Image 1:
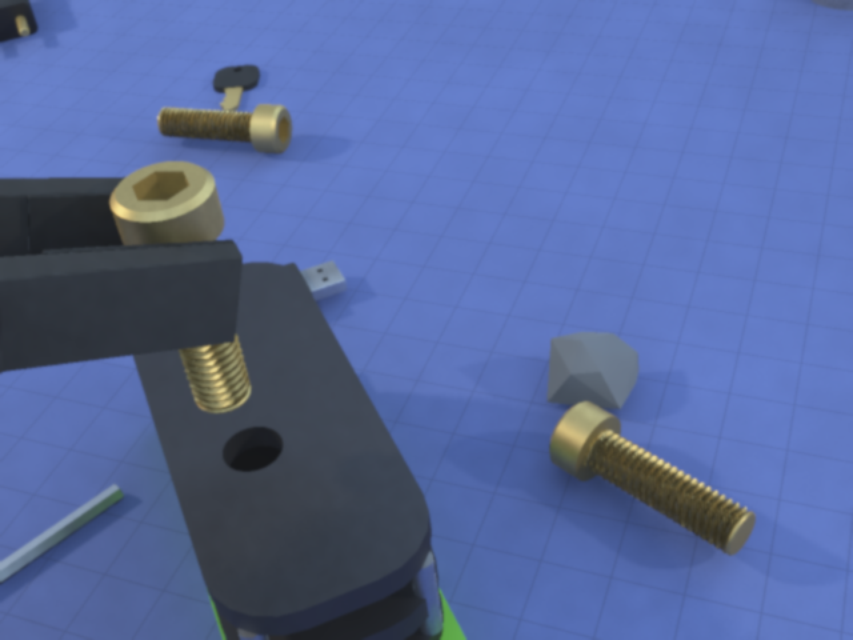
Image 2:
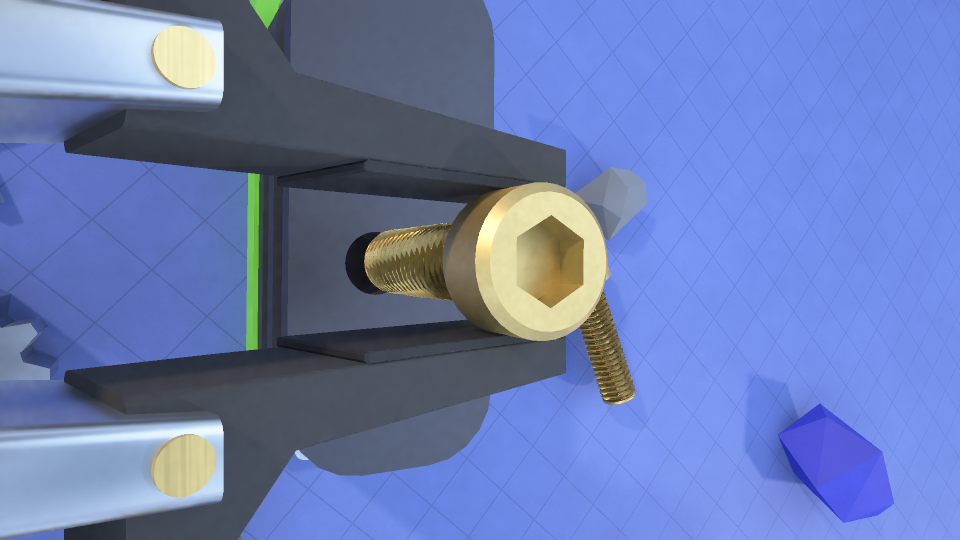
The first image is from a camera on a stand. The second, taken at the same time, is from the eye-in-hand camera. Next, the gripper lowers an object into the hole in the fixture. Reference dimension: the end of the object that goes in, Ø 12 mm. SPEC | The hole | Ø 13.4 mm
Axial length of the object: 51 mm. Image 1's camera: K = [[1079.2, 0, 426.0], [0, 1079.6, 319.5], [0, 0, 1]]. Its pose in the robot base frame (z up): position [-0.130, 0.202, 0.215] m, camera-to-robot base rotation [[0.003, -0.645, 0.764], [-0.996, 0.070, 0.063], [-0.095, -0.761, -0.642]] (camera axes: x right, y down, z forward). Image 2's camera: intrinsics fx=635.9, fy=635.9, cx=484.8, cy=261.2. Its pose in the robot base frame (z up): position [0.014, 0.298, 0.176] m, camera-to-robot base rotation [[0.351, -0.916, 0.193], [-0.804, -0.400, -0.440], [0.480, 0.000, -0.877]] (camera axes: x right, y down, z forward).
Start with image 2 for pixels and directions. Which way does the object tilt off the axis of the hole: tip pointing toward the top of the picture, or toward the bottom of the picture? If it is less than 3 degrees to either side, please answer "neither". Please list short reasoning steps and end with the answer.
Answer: Tip at (393, 261)
50 mm back along its center line: (544, 261)
If it were straight, that would be at (544, 261)
The difference has a component of 0.0 px toward the bottom of the picture
At about 8.51 px/mm, that's 0.0 / 8.51 = 0.0 mm
Its back end leans asin(0.0 / 50) = 0° that way
So: neither
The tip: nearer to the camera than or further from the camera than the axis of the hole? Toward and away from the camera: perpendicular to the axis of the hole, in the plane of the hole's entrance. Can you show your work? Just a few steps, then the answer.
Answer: Image 2: tip at (393, 261), hole at (376, 263)
Image 1: tip at (223, 394), hole at (252, 448)
Let g be the gap along the axis, d the offset away from image 2's camera, and s the offset downward in image 2
s ≈ -0.3 mm
In image 2 it looks 3.2 mm out along the axis: 0.33 g + 0.95 d = 3.2
In image 1 it looks 12.4 mm out along the axis: 0.71 g + 0.06 d - 0.7 s = 12.4
Solving: g = 17.4 mm, d = -2.7 mm
So: Nearer
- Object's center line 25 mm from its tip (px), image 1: (195, 301)
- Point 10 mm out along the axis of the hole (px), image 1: (243, 416)
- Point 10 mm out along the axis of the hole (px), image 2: (392, 263)
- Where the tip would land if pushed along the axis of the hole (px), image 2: (364, 261)
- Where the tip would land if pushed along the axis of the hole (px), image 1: (240, 452)
